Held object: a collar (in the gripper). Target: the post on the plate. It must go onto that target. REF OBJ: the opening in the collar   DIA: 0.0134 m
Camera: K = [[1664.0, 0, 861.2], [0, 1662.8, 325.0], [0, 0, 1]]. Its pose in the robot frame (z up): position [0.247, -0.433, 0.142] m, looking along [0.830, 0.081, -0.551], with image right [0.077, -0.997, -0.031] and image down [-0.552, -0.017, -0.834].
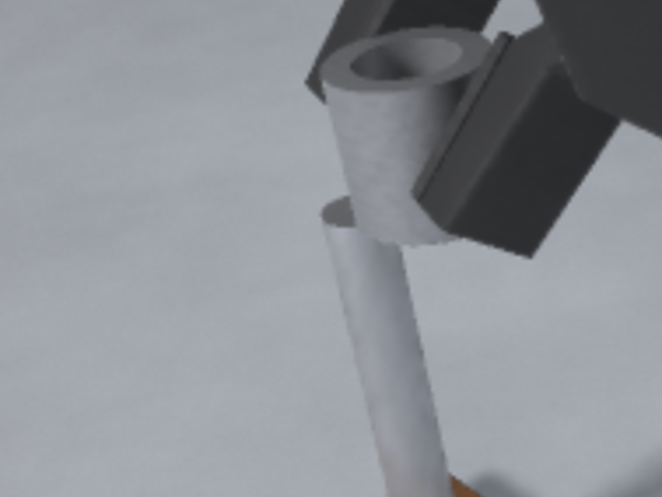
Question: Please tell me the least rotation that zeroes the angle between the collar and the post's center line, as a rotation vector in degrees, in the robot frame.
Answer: [2, -2, 0]
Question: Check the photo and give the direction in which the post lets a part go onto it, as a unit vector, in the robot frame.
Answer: [0.00, 0.00, -1.00]
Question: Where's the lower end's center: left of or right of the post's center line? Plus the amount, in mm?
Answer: 10.2 mm right
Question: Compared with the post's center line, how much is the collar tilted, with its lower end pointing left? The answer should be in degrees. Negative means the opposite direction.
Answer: -0.8
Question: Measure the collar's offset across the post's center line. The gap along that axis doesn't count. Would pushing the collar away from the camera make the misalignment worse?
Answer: No
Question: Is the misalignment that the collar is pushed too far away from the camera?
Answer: No
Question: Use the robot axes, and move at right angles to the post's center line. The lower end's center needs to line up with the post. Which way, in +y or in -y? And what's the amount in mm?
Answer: 12.5 mm +y
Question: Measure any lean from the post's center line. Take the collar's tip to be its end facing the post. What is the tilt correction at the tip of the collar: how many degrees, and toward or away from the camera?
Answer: 2.4° away from the camera
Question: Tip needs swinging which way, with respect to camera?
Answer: Away from the camera.
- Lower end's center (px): (438, 208)
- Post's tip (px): (356, 209)
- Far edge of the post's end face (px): (353, 194)
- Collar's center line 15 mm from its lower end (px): (415, 100)
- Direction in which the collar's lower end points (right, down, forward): [0.06, 0.85, 0.52]
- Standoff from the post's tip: 2.3 mm
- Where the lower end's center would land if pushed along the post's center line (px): (441, 223)
